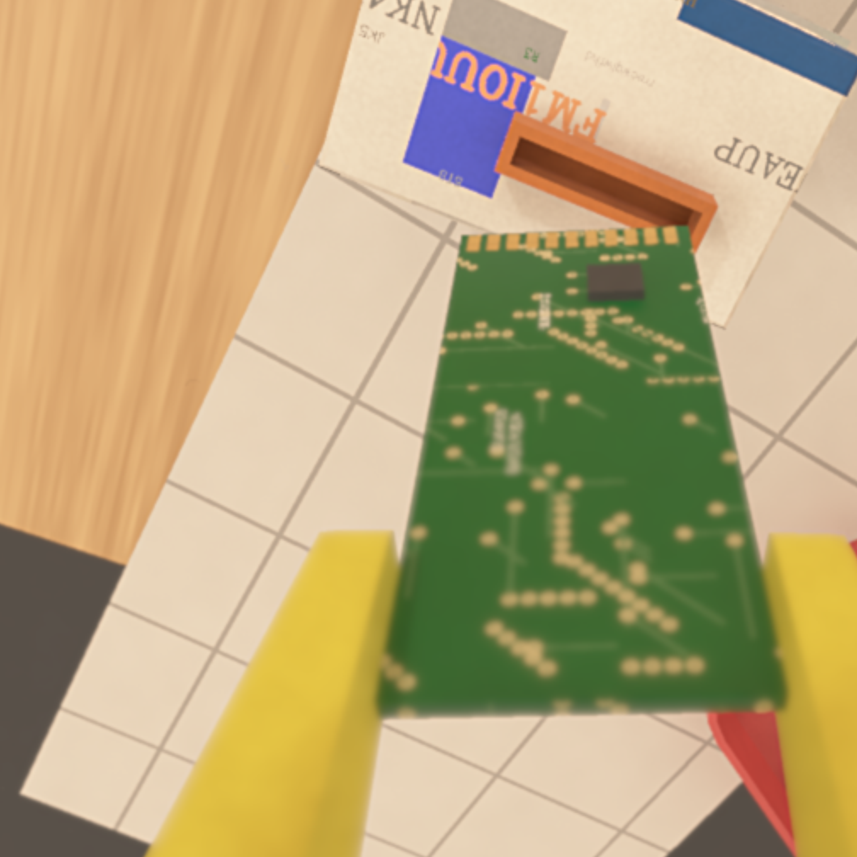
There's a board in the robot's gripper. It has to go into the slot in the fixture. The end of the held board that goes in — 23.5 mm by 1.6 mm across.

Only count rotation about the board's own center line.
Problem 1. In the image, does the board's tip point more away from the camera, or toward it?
away
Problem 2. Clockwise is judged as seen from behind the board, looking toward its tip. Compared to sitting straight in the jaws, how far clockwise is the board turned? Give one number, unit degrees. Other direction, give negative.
-2.0
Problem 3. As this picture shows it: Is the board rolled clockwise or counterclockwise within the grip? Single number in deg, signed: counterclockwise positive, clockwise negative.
2.0
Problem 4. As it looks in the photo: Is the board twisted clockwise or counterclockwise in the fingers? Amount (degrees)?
counterclockwise, 2.0 degrees
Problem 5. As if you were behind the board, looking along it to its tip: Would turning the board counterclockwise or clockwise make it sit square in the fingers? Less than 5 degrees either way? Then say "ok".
ok
